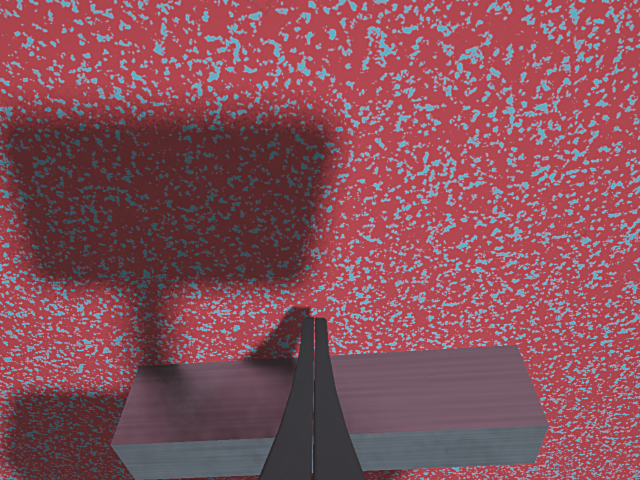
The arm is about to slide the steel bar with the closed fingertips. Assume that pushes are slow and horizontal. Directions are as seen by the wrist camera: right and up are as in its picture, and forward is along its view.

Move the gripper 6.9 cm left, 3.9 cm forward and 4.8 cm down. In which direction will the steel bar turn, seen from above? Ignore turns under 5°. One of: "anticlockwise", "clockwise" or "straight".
anticlockwise

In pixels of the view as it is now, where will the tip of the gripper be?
[116, 440]

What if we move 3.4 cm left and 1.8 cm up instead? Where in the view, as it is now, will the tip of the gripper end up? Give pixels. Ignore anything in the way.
[188, 254]

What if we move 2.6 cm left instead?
[215, 322]

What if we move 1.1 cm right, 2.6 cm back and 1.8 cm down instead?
[363, 429]
